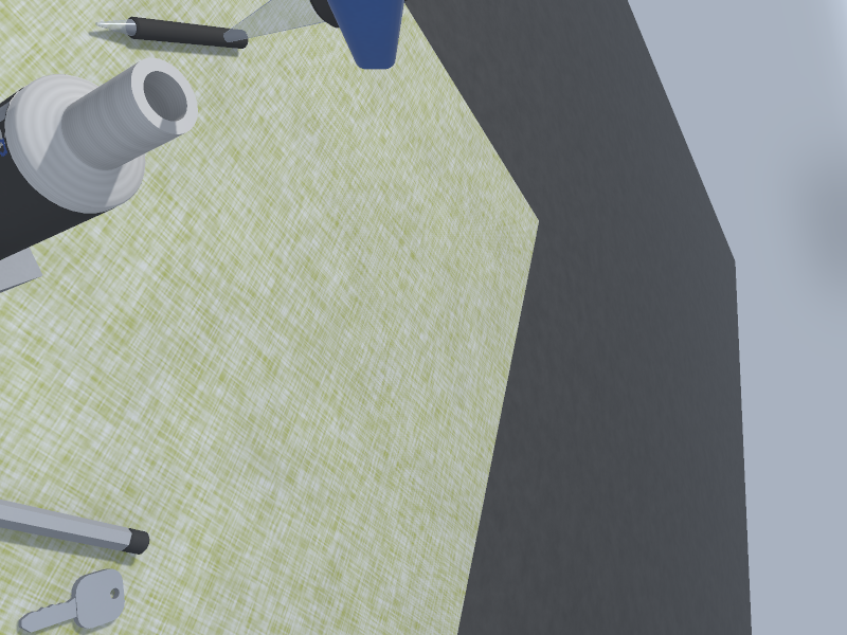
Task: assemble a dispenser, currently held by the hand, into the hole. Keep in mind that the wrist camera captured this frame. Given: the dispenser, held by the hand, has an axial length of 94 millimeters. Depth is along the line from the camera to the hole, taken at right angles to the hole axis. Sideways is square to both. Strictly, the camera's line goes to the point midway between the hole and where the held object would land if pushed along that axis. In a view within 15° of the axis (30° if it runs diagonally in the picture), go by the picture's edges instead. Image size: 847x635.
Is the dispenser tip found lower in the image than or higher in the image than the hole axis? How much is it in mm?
3 mm higher

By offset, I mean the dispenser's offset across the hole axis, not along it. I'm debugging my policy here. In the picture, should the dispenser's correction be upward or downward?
Downward

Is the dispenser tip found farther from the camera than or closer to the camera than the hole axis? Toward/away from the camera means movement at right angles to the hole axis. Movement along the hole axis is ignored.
Farther

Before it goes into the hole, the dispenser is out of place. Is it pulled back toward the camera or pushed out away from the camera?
Pushed out

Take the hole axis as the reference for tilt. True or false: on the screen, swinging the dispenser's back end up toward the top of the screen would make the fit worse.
False

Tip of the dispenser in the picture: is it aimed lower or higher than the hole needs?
higher

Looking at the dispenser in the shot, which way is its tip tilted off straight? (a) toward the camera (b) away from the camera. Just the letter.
a

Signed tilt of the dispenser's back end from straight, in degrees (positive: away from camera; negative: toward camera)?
+3°
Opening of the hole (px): [165, 96]
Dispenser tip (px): [226, 37]
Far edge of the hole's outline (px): [181, 87]
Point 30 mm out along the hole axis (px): [299, 21]
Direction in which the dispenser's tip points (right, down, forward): [-0.87, 0.15, 0.47]
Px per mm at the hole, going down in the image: 6.7

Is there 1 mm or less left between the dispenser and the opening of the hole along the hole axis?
No
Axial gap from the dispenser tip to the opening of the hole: 11 mm
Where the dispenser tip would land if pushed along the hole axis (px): [180, 64]
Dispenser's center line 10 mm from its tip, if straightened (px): [270, 11]
